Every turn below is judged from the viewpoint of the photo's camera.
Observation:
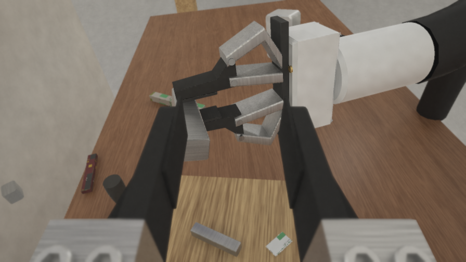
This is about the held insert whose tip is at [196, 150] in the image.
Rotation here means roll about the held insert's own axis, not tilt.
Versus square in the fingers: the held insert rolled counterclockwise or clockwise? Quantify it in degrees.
clockwise, 14 degrees
